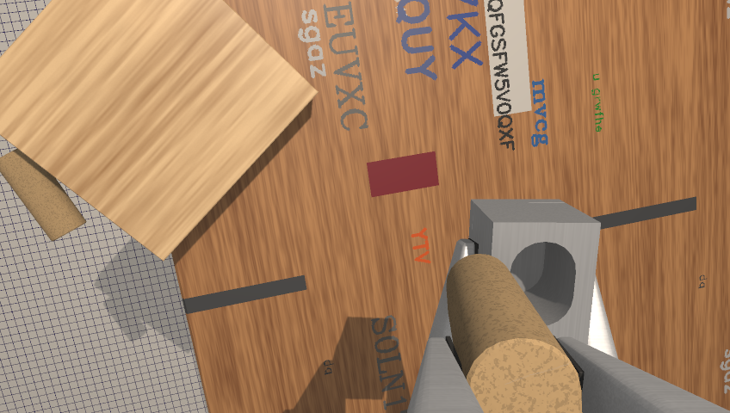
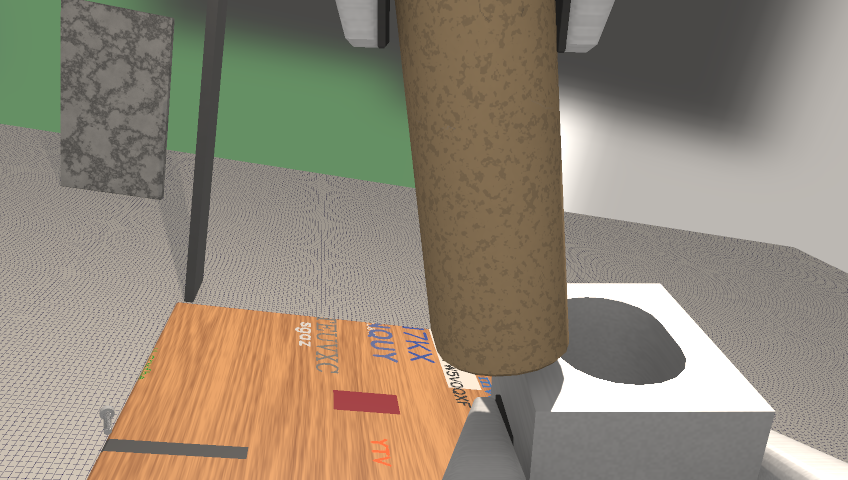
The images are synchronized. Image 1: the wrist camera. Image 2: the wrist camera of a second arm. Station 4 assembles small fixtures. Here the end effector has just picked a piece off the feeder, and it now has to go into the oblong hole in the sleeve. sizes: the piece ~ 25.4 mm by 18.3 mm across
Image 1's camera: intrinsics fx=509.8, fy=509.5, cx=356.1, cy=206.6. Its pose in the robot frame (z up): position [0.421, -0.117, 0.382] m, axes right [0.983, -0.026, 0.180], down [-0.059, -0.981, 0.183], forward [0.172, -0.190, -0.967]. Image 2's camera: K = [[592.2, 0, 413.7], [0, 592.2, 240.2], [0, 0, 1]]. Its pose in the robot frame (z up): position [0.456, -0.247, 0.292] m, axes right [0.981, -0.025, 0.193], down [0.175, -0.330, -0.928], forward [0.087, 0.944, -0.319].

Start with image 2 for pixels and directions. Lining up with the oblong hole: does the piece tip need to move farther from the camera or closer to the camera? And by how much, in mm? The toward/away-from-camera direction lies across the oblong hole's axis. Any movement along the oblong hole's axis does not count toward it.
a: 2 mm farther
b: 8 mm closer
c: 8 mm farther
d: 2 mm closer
c
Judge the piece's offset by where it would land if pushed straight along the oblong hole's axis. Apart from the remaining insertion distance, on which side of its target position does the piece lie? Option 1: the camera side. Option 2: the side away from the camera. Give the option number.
1
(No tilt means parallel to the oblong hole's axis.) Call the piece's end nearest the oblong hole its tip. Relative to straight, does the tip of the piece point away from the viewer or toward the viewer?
toward
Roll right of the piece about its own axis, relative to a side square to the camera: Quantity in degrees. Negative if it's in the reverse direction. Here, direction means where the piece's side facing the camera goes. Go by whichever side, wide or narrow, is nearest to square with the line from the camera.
11
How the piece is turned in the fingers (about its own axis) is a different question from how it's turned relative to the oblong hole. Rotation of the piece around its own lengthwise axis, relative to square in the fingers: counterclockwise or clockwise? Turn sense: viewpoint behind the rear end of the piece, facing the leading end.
Counterclockwise
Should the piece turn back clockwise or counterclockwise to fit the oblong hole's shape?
clockwise
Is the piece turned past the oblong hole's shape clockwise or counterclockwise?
counterclockwise
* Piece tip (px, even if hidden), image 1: [479, 297]
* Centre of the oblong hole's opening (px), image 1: [541, 285]
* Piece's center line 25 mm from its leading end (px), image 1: [492, 329]
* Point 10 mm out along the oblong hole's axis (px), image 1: [554, 299]
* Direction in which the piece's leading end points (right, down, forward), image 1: [0.12, -0.13, 0.98]
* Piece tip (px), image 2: [496, 335]
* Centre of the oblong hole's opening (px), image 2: [609, 335]
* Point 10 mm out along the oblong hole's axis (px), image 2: [618, 275]
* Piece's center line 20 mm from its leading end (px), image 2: [485, 202]
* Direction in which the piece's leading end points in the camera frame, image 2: [0.11, 0.96, 0.27]
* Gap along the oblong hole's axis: 2 mm
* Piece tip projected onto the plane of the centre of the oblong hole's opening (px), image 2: [495, 345]
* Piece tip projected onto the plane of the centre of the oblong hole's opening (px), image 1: [478, 294]
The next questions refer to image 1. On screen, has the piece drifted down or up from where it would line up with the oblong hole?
Down
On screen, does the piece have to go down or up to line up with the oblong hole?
Up
